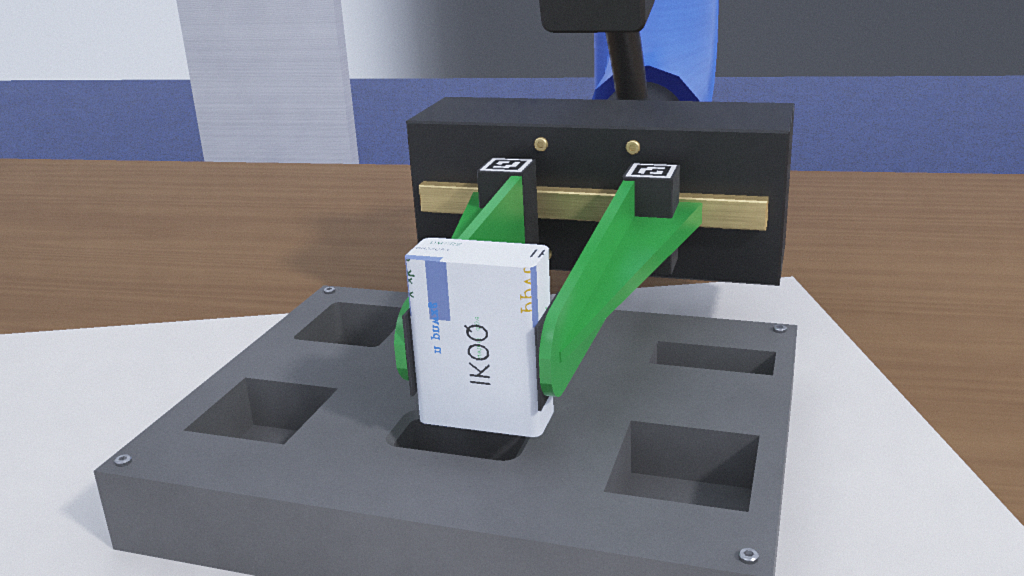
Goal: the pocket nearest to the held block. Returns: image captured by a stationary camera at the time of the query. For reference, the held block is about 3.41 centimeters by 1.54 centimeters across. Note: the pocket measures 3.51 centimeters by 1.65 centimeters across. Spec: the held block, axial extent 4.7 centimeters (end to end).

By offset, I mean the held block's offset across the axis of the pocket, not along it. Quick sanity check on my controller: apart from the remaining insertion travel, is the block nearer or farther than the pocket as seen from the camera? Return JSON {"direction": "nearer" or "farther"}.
{"direction": "nearer"}
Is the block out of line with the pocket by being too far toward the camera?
Yes
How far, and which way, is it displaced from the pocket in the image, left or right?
7.7 mm right
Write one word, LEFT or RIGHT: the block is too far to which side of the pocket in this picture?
RIGHT
